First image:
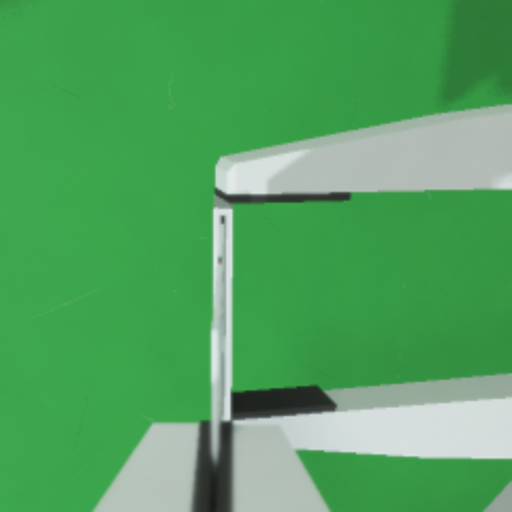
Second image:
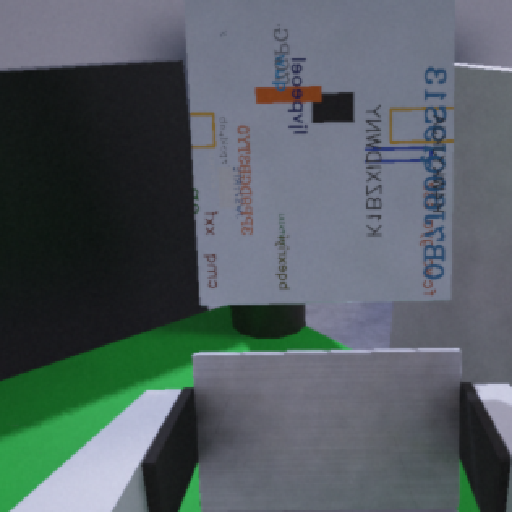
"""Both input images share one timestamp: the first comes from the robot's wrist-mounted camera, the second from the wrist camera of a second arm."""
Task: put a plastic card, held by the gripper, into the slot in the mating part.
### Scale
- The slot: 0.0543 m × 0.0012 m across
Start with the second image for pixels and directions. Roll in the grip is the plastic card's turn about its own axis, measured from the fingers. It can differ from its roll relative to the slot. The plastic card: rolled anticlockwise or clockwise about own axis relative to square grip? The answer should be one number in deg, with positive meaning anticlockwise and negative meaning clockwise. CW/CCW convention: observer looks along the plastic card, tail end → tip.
0

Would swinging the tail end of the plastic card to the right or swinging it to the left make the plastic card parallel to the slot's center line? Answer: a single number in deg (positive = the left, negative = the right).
0

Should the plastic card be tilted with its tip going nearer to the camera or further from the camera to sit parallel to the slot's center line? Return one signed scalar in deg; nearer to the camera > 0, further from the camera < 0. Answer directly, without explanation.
0
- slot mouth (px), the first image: (222, 322)
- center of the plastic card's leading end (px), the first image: (221, 333)
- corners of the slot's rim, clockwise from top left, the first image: (220, 220), (225, 220), (224, 413), (219, 413)
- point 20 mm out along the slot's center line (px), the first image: (221, 345)
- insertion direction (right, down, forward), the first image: [0.00, -0.42, 0.91]
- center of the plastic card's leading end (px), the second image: (325, 303)
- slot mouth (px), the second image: (326, 351)
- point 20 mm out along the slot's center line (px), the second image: (324, 258)
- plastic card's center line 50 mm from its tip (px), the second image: (320, 53)
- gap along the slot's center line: 11 mm
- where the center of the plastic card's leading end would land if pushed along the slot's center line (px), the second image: (326, 351)
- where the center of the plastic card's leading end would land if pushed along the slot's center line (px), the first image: (222, 322)
